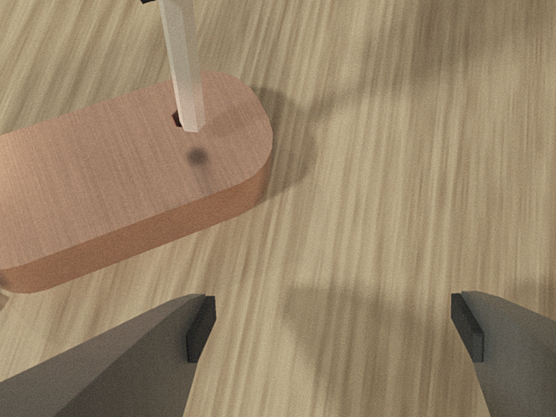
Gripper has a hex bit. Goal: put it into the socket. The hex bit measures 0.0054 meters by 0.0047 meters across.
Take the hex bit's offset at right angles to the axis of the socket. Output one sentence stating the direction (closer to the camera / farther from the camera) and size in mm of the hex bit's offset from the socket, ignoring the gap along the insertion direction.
The hex bit is 6.3 mm closer to the camera.

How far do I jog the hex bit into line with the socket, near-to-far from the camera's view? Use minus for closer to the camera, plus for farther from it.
+6.3 mm

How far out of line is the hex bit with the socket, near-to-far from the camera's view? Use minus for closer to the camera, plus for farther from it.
-6.3 mm

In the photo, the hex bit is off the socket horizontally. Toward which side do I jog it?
The left side

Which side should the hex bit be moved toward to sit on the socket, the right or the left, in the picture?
left

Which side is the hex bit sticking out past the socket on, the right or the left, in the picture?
right
